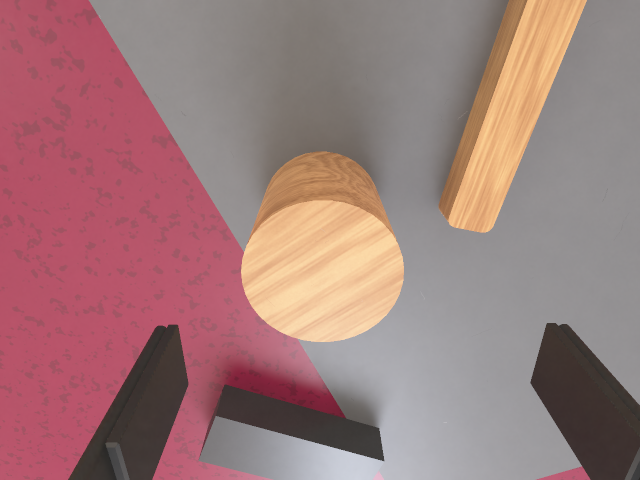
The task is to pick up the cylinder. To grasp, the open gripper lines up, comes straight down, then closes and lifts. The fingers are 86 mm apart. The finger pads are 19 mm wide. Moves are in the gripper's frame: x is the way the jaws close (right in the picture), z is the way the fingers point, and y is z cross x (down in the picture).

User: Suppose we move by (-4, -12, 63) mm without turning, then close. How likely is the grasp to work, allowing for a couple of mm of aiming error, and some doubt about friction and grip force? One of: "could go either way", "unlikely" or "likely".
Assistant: likely

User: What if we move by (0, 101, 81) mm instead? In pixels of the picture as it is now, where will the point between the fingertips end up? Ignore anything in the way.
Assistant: (339, 402)

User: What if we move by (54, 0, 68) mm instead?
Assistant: (483, 236)

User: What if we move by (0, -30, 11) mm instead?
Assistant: (361, 221)

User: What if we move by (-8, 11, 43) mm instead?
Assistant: (325, 295)

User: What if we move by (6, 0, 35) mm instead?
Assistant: (370, 280)

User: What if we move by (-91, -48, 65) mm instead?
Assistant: (77, 112)

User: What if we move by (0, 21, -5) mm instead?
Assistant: (359, 431)

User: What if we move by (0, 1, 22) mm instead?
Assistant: (353, 304)
